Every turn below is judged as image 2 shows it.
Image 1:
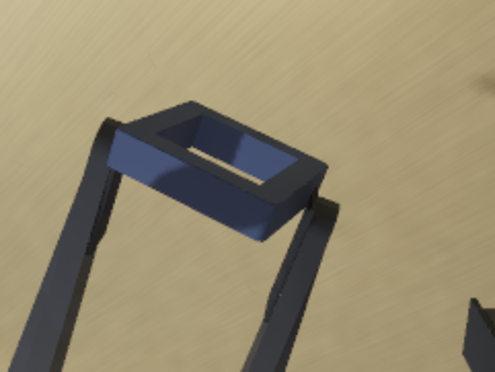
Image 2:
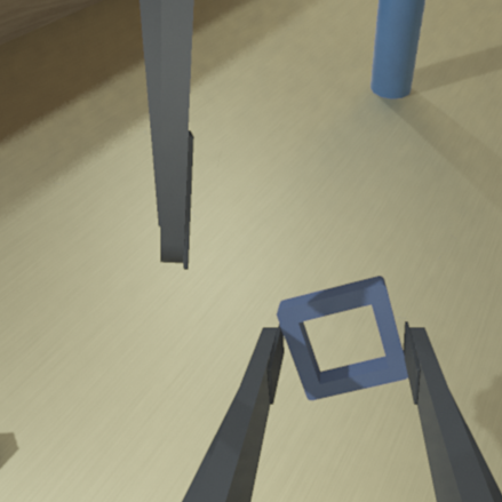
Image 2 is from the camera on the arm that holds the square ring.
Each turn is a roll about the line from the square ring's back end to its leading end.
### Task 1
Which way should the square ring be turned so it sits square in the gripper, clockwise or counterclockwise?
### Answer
Clockwise

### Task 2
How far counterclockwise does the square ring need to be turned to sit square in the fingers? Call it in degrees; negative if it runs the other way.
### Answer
-15
